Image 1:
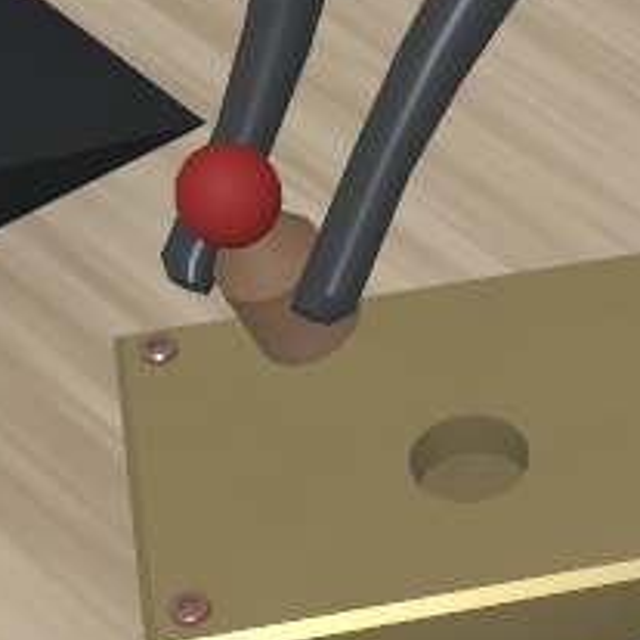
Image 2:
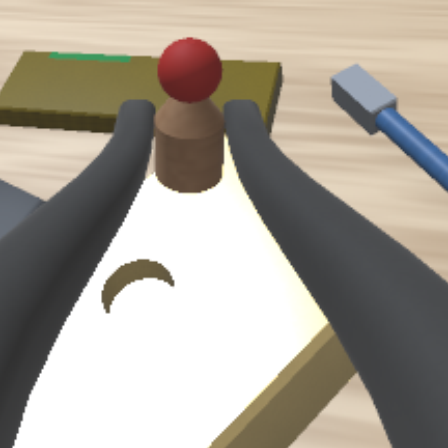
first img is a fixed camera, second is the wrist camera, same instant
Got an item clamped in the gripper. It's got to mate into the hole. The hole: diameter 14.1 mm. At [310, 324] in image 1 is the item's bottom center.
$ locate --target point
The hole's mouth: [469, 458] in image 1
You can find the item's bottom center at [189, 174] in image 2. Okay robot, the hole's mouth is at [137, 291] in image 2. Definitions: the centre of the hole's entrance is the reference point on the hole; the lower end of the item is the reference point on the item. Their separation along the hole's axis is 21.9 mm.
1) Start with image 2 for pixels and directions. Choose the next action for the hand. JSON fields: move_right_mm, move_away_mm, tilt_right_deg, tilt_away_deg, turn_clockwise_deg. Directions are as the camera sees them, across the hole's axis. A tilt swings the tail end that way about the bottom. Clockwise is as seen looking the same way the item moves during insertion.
{"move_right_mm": -15.0, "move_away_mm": -4.1, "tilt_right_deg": -13, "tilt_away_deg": -10, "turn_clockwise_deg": 0}
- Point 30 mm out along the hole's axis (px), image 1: [445, 265]
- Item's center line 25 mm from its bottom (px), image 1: [211, 168]
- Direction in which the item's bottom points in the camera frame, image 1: [0.24, 0.52, 0.82]
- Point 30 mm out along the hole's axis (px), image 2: [101, 187]
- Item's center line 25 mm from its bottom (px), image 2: [190, 49]
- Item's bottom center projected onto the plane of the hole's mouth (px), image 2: [207, 248]
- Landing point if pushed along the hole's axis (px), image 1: [336, 461]
